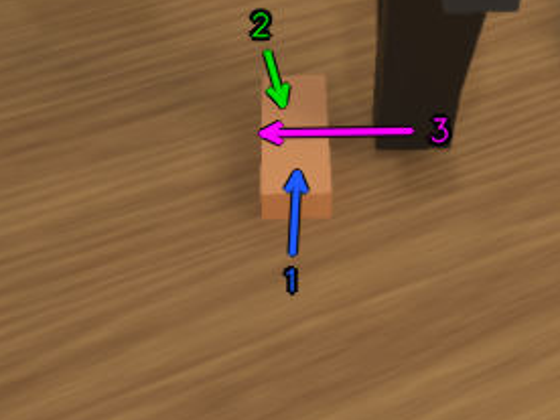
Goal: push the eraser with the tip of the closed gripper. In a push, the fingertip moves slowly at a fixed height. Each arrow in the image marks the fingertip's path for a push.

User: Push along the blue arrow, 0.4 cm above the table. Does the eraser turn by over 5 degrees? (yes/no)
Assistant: no

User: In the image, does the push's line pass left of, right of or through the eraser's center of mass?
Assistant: Through it

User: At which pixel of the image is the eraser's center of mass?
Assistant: [295, 143]

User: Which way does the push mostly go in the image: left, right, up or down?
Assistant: up
